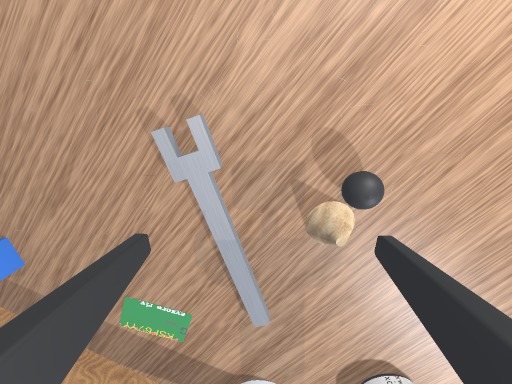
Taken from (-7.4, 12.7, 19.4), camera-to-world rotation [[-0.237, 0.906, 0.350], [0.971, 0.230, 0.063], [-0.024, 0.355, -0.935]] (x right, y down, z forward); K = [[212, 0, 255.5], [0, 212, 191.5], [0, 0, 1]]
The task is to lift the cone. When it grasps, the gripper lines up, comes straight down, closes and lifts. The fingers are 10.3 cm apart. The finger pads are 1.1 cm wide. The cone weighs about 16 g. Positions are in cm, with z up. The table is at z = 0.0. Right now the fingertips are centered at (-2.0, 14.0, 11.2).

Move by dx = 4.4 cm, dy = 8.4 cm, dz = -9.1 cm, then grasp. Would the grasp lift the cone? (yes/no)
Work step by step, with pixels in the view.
Open fingertips: (281, 244) and (390, 245)
Their height above the table: 2.1 cm
Way in: clear.
The fingers overlap it by 1.0 cm from their tips.
They meet a corner or a slope.
That's too steep for friction to hold.
Answer: no
